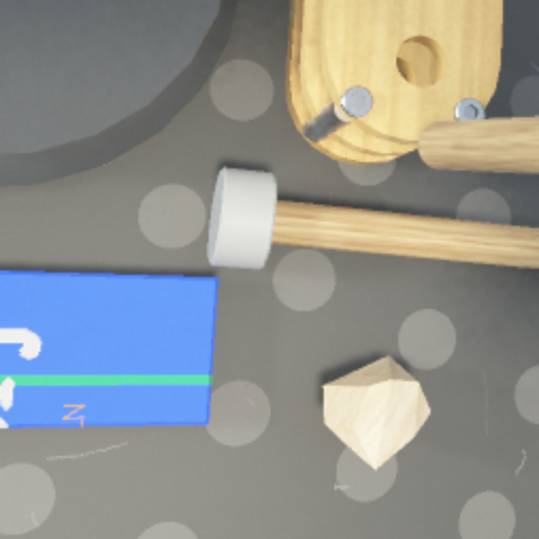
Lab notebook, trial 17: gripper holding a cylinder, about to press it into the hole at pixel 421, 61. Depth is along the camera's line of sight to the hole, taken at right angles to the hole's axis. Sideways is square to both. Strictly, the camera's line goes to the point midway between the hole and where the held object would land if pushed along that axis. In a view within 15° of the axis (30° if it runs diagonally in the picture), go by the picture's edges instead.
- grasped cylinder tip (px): (440, 145)
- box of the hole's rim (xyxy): [395, 35, 446, 86]
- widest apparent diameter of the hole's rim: 53 px
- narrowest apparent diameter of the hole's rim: 49 px
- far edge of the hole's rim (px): (443, 50)
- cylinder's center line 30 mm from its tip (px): (523, 145)
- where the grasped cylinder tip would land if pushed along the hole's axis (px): (436, 147)
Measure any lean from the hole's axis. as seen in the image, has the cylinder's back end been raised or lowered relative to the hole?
it's been lowered.
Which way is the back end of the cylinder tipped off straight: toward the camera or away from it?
The back end is tipped away from the camera.
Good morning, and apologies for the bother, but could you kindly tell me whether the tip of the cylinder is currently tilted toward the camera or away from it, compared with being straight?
Toward
